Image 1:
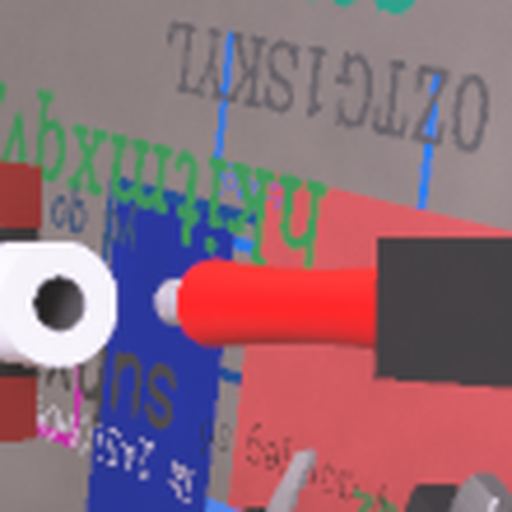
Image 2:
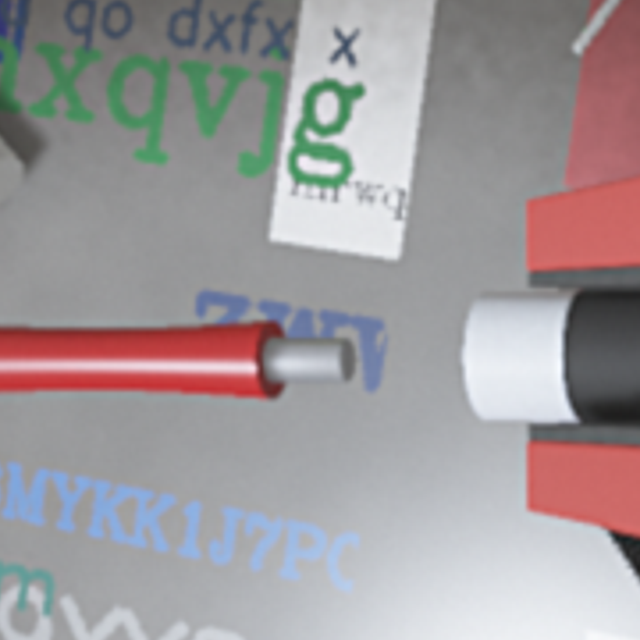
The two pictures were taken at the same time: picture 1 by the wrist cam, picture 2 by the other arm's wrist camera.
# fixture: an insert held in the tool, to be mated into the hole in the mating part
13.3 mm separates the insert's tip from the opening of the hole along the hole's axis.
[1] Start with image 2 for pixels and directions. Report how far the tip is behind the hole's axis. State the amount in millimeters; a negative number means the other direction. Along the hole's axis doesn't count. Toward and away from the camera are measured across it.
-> 3.2
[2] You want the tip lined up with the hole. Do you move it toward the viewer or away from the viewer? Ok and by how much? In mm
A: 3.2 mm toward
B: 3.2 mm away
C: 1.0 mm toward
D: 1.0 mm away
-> A
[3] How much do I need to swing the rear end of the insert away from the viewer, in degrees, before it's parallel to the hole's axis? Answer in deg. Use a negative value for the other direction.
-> 1.6
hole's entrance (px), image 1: (59, 303)
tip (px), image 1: (176, 302)
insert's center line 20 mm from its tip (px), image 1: (304, 306)
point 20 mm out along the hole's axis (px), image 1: (180, 307)
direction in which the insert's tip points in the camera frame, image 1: [-0.62, -0.04, 0.78]
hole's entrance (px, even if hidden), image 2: (488, 355)
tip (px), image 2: (348, 360)
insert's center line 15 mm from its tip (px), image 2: (179, 359)
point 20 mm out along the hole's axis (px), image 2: (253, 355)
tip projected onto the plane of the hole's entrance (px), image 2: (502, 360)
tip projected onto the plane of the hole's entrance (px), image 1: (97, 300)
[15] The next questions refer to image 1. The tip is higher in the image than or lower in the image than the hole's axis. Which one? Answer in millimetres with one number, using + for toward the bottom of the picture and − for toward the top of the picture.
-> -0.4
